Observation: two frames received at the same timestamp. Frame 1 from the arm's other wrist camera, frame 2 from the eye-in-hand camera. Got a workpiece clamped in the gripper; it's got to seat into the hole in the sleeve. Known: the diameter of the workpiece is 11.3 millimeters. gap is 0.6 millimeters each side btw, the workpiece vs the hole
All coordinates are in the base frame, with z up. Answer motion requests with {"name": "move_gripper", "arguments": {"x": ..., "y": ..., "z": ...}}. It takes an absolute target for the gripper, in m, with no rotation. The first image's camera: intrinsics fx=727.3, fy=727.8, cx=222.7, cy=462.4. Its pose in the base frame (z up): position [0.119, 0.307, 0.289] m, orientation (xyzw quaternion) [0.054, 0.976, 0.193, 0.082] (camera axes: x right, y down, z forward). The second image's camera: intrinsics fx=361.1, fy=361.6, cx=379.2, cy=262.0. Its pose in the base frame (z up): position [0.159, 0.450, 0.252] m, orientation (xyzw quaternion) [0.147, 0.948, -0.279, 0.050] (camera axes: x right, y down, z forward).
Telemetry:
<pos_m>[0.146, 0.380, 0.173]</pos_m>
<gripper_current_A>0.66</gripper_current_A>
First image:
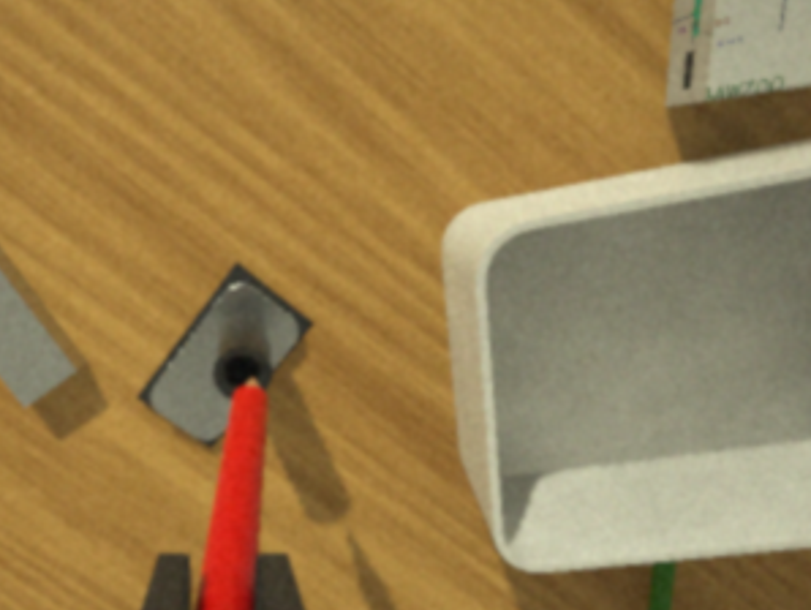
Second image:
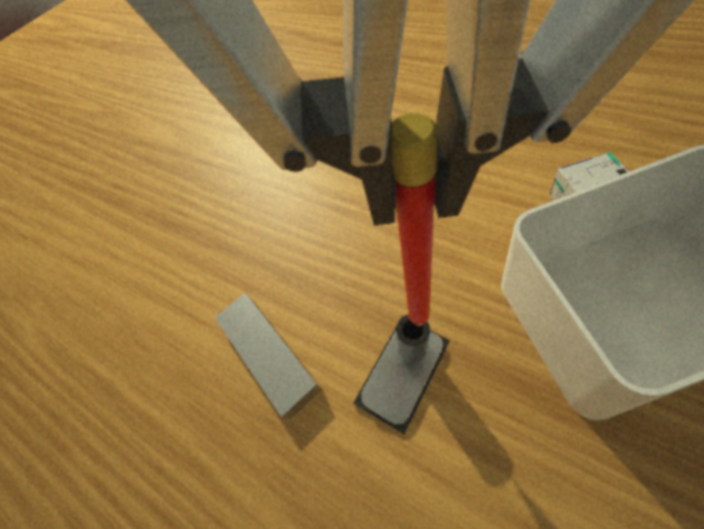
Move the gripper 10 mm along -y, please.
{"name": "move_gripper", "arguments": {"x": 0.146, "y": 0.370, "z": 0.173}}
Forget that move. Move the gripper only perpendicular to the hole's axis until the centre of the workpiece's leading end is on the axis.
{"name": "move_gripper", "arguments": {"x": 0.150, "y": 0.380, "z": 0.173}}
